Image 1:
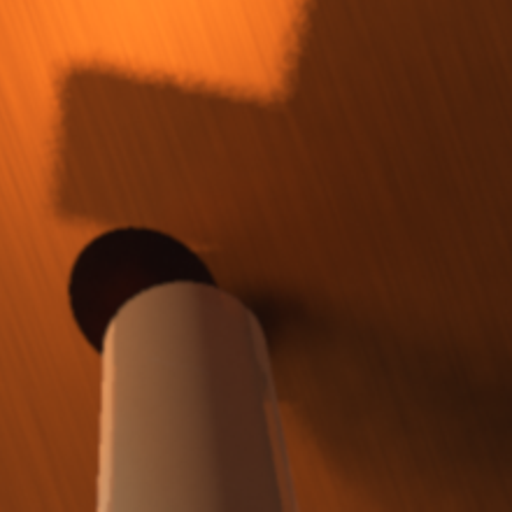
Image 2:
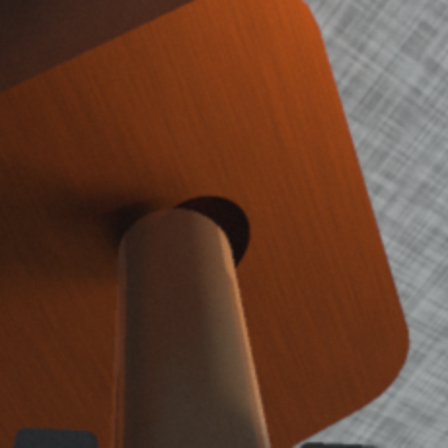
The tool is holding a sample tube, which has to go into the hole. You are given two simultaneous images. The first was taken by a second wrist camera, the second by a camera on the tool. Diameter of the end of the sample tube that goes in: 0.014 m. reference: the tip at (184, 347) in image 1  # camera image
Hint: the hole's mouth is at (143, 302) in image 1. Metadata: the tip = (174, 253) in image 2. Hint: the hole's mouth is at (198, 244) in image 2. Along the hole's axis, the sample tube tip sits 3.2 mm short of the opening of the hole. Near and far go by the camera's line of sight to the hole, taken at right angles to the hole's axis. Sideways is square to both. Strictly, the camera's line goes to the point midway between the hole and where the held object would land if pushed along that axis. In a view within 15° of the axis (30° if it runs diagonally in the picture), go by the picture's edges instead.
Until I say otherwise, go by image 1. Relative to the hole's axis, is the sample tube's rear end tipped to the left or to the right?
right

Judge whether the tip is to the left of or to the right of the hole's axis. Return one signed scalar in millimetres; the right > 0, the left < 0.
5.0

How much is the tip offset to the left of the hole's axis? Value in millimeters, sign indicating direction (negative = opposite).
-5.0
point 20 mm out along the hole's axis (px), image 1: (69, 430)
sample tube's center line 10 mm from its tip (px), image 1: (190, 424)
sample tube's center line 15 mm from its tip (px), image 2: (180, 337)
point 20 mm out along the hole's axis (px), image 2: (266, 359)
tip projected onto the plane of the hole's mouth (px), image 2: (165, 238)
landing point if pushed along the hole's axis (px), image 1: (192, 329)

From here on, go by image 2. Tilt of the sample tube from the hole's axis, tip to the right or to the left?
right

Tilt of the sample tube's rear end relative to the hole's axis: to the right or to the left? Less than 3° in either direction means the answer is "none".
left

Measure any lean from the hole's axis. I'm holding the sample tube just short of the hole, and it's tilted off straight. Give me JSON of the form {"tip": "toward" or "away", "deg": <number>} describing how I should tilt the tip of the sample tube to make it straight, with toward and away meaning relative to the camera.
{"tip": "toward", "deg": 11}

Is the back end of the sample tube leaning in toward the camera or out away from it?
toward
